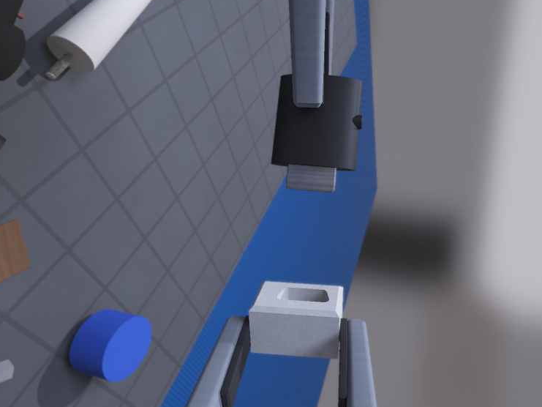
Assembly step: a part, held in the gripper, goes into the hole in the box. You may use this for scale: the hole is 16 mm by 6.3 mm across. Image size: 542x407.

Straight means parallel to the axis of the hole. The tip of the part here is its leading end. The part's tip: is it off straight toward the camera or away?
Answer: Toward, by 25°.
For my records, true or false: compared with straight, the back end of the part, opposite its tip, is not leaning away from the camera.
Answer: False
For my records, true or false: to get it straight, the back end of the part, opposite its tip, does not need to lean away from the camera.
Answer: True
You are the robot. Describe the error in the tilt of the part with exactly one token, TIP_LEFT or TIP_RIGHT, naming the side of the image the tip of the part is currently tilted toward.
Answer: TIP_LEFT
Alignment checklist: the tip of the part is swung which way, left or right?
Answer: left
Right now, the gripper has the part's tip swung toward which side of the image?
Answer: Left
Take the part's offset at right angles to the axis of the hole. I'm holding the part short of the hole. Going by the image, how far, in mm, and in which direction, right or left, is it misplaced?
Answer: 2.0 mm, right
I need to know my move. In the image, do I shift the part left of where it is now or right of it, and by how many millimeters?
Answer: Left of it, 2.0 mm
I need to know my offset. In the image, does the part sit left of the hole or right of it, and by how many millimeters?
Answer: Right of it, 2.0 mm
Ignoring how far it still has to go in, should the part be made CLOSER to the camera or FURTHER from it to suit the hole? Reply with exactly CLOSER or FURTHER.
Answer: CLOSER
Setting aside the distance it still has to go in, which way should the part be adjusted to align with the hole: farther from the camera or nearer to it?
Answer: Nearer
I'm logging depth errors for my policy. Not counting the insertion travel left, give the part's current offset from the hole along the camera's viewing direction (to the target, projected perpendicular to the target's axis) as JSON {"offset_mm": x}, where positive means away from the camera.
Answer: {"offset_mm": 1.8}
